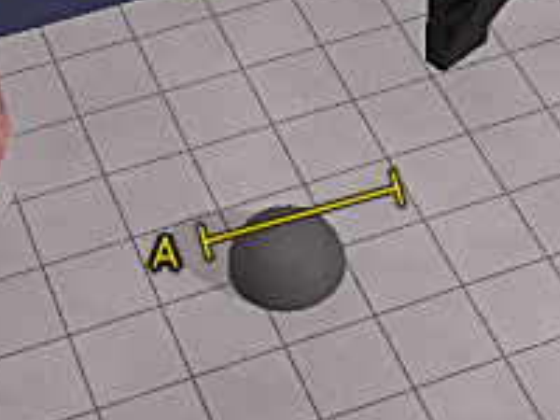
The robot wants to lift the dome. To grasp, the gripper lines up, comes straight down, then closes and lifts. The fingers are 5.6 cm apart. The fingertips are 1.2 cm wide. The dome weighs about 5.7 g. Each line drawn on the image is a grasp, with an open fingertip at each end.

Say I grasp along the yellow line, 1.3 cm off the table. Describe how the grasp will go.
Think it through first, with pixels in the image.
Open fingertips: [204, 241] and [397, 187]
Way in: clear.
The fingers overlap it by 0.4 cm from their tips.
They meet a corner or a slope.
That's too steep for friction to hold.
Answer: It slips out of the fingers as they lift.
